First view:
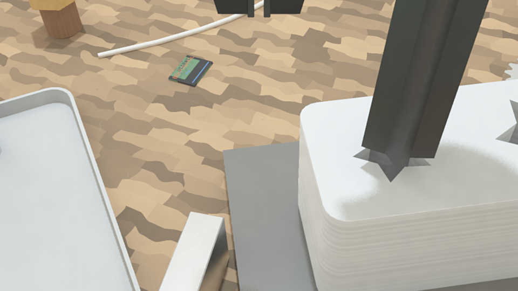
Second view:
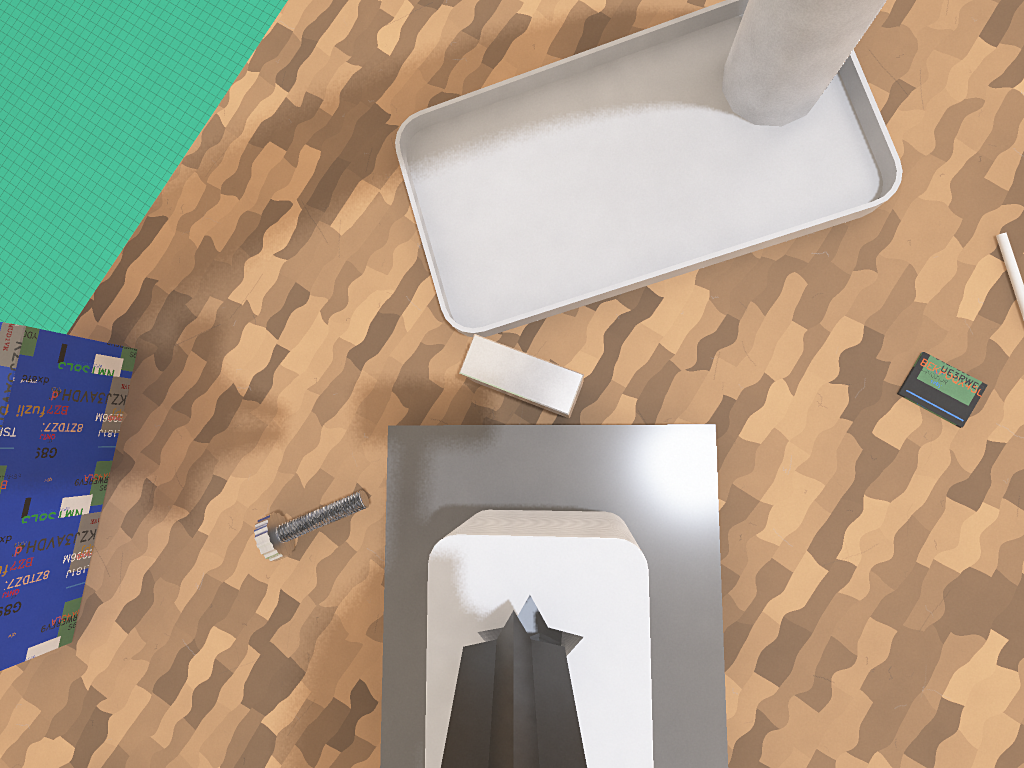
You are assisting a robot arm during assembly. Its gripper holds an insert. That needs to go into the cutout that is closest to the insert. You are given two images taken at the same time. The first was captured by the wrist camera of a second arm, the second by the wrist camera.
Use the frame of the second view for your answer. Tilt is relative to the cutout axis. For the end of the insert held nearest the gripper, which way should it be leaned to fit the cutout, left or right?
left
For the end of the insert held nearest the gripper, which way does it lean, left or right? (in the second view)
right
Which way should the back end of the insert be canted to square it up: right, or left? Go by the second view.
It should be canted left.
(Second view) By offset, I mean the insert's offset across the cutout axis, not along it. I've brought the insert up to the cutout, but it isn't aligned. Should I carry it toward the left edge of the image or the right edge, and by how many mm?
The right edge, 4.5 mm
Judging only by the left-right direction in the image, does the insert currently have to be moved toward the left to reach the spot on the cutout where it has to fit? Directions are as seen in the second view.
No
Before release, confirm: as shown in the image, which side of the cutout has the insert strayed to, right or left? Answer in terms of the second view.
Left
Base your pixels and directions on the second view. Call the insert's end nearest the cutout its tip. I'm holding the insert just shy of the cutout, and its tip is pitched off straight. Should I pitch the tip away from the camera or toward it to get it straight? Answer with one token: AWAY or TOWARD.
AWAY
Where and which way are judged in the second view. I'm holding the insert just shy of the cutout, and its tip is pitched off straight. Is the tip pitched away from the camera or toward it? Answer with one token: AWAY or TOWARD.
TOWARD
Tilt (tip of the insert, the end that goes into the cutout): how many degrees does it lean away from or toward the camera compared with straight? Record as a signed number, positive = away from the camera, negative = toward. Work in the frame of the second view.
-5°
